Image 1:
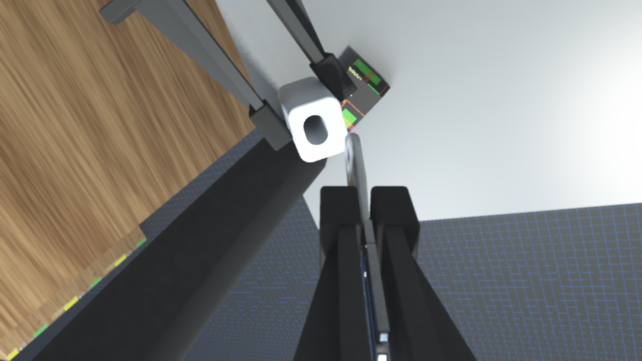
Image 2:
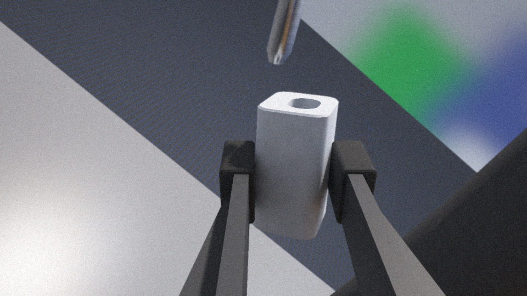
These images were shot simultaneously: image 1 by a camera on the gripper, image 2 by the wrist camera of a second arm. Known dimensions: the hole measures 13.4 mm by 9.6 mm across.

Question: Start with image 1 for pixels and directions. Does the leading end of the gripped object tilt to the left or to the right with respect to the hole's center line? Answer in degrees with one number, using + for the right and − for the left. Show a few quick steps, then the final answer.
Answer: Leading end at (351, 140)
50 mm back along its center line: (359, 202)
If it were straight, that would be at (392, 193)
The difference has a component of 31.8 px to the left
At about 3.2 px/mm, that's 31.8 / 3.2 = 9.9 mm
Its tail end leans asin(9.9 / 50) = 11° that way, so its leading end points to the right
Answer: +11
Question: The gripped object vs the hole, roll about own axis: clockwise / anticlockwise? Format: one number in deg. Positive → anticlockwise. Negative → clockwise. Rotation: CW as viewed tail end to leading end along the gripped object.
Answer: -15
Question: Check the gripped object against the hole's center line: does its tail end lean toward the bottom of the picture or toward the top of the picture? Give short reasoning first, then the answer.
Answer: Leading end at (351, 140)
50 mm back along its center line: (359, 202)
If it were straight, that would be at (392, 193)
The difference has a component of 7.6 px toward the bottom of the picture
At about 2.99 px/mm, that's 7.6 / 2.99 = 2.5 mm
Its tail end leans asin(2.5 / 50) = 3° that way, so its leading end points toward the top of the picture
Answer: Down
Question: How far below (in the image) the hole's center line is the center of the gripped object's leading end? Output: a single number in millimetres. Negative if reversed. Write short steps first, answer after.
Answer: Leading end at (351, 140), hole at (315, 130)
Gap along the axis ≈ 10.9 mm
Pushed straight in, it lands at (345, 132)
Its miss has a component of 3.7 px toward the bottom of the picture
Scale that way ≈ 2.32 px/mm
Offset = 3.7 / 2.32 = 1.6 mm
Answer: +1.6
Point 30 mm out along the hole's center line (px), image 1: (331, 155)
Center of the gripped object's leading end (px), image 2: (275, 62)
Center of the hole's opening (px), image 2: (304, 103)
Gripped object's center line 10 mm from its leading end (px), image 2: (283, 31)
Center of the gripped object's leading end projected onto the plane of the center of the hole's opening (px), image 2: (273, 95)
